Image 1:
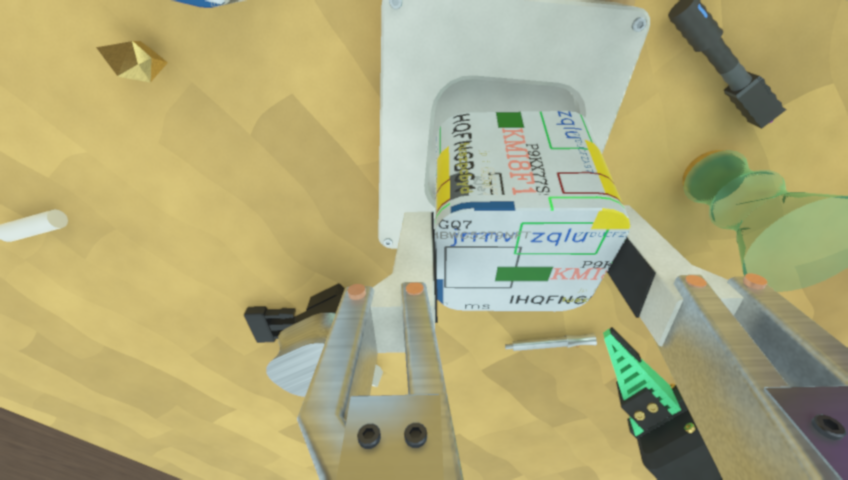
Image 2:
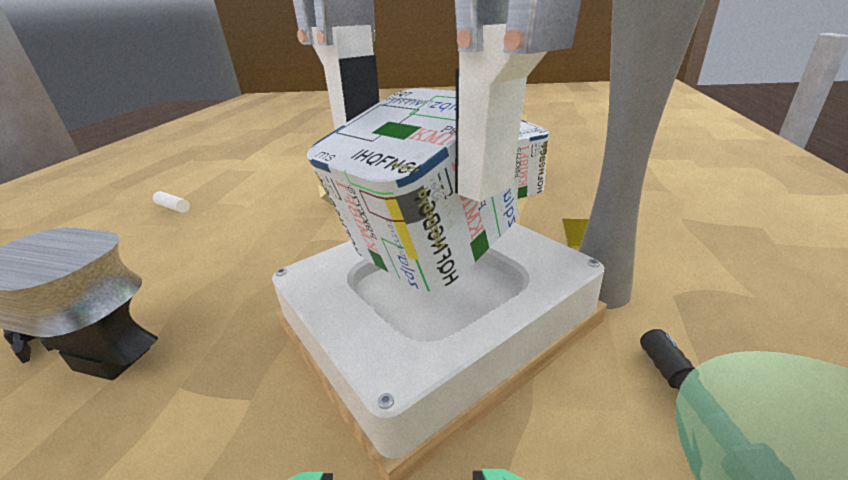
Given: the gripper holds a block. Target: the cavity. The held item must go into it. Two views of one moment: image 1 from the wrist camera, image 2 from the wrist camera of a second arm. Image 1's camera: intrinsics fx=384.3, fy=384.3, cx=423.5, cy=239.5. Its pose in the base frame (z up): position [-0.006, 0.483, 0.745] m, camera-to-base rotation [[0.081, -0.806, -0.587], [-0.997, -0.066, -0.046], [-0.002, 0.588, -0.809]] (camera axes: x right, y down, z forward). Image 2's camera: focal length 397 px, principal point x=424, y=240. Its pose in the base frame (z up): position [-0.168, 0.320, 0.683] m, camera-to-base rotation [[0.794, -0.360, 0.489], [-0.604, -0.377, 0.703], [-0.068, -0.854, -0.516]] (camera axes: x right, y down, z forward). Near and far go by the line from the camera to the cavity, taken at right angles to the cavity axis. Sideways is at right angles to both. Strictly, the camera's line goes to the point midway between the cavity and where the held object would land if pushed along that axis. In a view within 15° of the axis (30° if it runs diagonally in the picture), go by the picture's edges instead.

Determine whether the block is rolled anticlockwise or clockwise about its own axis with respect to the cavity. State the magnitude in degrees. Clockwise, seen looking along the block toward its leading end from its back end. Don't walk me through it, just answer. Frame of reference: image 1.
anticlockwise, 6 degrees

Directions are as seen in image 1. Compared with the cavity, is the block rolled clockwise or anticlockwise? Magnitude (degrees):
anticlockwise, 6 degrees

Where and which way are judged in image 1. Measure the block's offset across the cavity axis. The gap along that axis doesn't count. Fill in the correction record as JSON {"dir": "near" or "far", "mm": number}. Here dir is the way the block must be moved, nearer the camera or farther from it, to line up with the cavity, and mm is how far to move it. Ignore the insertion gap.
{"dir": "far", "mm": 2.7}

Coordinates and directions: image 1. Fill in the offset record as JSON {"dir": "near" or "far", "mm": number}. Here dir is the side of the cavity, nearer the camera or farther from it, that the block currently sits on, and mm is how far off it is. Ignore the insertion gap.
{"dir": "near", "mm": 2.7}

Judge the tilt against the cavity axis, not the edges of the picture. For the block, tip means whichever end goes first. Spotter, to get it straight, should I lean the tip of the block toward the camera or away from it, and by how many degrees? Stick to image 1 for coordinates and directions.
Away from the camera, 12°

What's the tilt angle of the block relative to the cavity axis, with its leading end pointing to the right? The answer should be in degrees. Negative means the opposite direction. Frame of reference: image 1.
+8

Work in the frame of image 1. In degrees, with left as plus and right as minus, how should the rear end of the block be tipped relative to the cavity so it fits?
-8°
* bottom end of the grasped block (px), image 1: x=505, y=172
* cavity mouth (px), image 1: x=500, y=156
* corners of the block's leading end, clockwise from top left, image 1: x=435, y=112, x=597, y=109, x=559, y=219, x=437, y=219
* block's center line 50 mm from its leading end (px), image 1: x=521, y=268
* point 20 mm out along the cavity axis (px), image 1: x=507, y=175
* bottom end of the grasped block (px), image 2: x=434, y=229
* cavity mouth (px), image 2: x=435, y=274
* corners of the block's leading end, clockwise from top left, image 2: x=347, y=249, x=432, y=180, x=529, y=208, x=437, y=301
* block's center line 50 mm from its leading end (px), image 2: x=399, y=126
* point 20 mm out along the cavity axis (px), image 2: x=433, y=237
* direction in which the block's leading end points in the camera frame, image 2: [0.27, 0.74, 0.62]
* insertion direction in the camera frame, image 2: [0.07, 0.85, 0.52]
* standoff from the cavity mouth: 22.5 mm
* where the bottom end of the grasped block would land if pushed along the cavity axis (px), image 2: x=437, y=271
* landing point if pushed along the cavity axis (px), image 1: x=497, y=151

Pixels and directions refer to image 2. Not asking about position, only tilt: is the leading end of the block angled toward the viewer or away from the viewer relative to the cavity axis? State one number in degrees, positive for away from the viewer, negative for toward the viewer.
+8

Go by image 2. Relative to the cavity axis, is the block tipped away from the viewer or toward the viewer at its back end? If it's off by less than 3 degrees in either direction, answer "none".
toward
